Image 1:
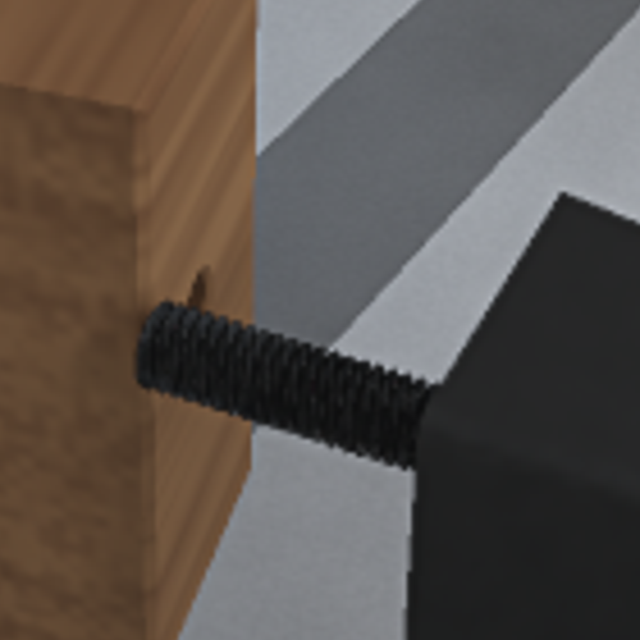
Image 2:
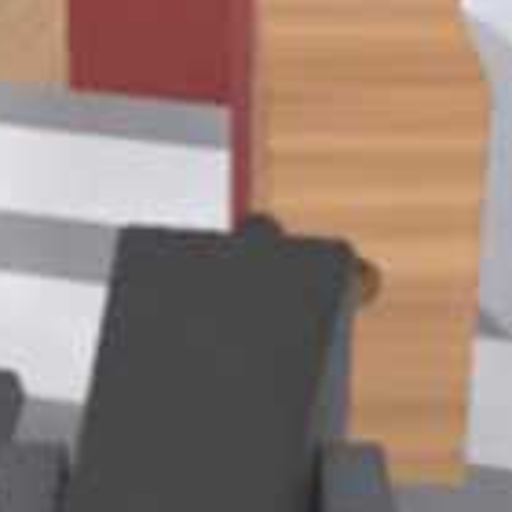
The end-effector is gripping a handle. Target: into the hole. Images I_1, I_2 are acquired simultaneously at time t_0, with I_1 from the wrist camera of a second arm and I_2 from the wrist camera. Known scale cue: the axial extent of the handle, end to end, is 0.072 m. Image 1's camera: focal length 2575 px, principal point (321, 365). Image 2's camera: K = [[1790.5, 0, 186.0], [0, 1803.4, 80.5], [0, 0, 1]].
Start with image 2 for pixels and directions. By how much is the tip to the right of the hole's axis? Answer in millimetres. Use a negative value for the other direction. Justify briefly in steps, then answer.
Tip at (259, 234), hole at (351, 285)
Gap along the axis ≈ 0.6 mm
Pushed straight in, it lands at (259, 232)
Its miss has a component of 84.9 px left
Scale that way ≈ 8.84 px/mm
Offset = 84.9 / 8.84 = 9.6 mm
=> -9.6
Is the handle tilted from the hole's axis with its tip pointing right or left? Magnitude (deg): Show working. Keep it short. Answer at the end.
Tip at (259, 234)
50 mm back along its center line: (193, 501)
If it were straight, that would be at (280, 508)
The difference has a component of 85.4 px left
At about 11.52 px/mm, that's 85.4 / 11.52 = 7.4 mm
Its tail end leans asin(7.4 / 50) = 9° that way, so its tip points right
=> right, 9°
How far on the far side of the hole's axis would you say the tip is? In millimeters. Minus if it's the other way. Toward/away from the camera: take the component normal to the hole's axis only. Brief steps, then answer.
Image 2: tip at (259, 234), hole at (351, 285)
Image 1: tip at (153, 342), hole at (196, 320)
Let g be the gap along the axis, d the offset away from image 2's camera, and s the offset to the right in image 2
s ≈ -9.6 mm
In image 2 it looks -7.2 mm out along the axis: 0.5 g + 0.86 d + 0.04 s = -7.2
In image 1 it looks -2.3 mm out along the axis: 0.97 g + 0.17 d + 0.15 s = -2.3
Solving: g = 0.6 mm, d = -8.3 mm
=> -8.3
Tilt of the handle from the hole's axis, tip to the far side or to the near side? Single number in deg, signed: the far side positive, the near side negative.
2
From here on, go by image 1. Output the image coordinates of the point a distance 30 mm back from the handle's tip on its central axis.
(604, 484)
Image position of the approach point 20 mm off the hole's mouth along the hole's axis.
(484, 378)
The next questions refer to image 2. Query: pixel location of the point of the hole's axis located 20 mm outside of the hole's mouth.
(367, 382)
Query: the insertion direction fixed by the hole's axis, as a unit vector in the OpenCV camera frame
[0.00, -0.39, 0.92]
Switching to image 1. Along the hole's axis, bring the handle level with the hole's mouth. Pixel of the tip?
(145, 341)
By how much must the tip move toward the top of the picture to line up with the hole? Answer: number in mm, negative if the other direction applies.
2.0
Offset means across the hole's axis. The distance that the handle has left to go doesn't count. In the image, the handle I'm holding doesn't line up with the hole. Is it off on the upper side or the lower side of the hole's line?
lower
